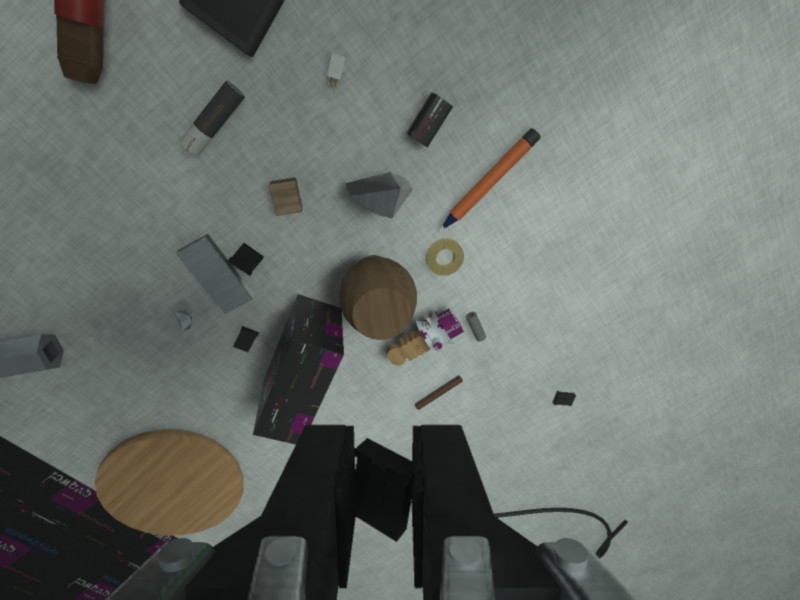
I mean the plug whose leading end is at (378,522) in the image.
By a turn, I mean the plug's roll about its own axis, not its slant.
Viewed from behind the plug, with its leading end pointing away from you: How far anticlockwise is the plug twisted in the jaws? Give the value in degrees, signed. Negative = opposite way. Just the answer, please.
-31.6
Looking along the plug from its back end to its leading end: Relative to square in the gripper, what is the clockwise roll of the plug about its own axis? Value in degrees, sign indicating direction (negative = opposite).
31.6
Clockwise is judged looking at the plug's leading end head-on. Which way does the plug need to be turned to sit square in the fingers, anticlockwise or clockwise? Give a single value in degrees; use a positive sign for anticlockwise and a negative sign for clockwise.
-31.6
